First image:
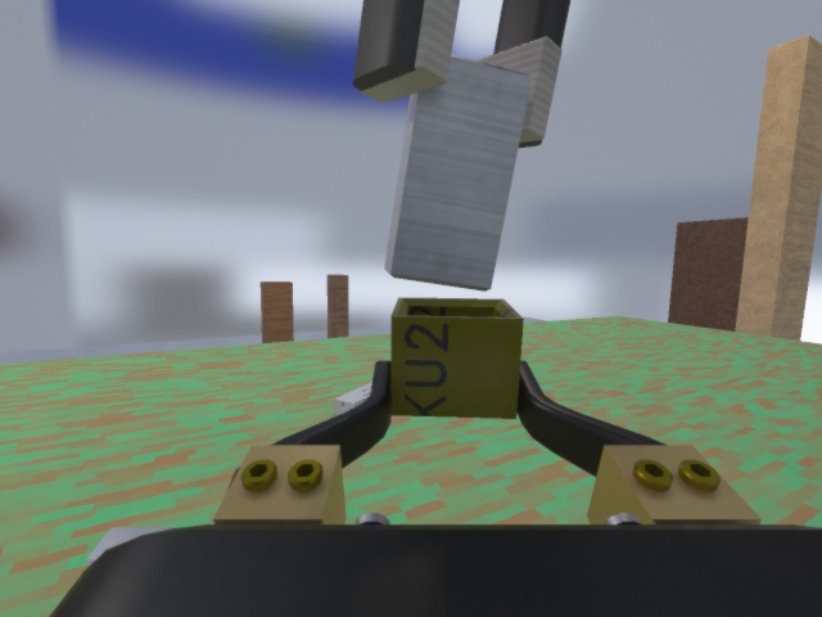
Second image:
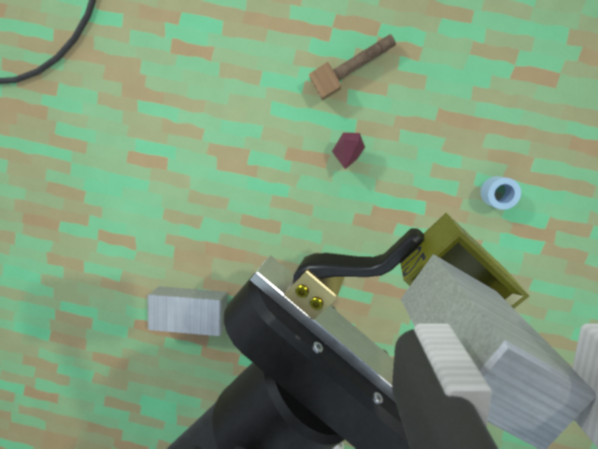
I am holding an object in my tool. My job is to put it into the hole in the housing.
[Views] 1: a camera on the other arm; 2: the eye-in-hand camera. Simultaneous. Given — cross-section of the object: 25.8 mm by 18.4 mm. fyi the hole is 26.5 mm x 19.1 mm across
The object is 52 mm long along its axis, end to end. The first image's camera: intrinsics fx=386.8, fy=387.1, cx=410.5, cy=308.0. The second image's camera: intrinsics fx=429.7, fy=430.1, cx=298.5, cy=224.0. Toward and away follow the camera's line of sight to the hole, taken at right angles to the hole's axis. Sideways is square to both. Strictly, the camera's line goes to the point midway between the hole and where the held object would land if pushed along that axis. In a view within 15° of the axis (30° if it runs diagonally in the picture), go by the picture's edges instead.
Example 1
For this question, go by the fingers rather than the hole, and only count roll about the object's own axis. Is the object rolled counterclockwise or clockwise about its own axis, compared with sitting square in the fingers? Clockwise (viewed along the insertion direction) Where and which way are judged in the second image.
clockwise
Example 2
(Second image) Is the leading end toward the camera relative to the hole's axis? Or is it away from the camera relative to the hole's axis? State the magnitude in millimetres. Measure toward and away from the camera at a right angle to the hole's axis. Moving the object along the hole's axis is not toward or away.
toward, 4 mm
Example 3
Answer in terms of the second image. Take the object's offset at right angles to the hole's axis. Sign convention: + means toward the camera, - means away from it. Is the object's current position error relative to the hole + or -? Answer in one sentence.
The error is +.
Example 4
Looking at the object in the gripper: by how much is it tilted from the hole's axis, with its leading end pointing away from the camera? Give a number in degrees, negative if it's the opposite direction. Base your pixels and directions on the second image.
-6.7
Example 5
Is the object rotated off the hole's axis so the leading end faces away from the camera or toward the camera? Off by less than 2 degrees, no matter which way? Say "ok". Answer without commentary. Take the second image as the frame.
toward
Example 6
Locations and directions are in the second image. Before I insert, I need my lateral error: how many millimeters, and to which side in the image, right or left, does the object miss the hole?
6 mm, left
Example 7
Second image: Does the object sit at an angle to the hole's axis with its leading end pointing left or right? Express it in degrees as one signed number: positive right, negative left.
-6.8
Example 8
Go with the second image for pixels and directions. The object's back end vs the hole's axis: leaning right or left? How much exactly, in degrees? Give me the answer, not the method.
right, 6.8 degrees
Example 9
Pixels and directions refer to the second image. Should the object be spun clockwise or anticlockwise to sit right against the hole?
clockwise
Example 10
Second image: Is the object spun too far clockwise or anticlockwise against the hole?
anticlockwise
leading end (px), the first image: [433, 281]
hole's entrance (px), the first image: [453, 306]
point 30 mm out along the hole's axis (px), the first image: [457, 197]
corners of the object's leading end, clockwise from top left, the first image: [387, 272], [466, 284], [485, 291], [393, 277]
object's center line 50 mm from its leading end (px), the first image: [467, 85]
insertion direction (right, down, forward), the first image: [-0.01, 0.98, 0.22]
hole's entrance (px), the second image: [465, 288]
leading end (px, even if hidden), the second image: [447, 294]
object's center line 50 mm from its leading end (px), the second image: [522, 394]
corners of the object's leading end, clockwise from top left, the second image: [433, 256], [491, 291], [461, 329], [404, 296]
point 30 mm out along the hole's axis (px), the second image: [488, 329]
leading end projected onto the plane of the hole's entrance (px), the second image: [443, 285]
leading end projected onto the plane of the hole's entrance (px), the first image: [432, 309]
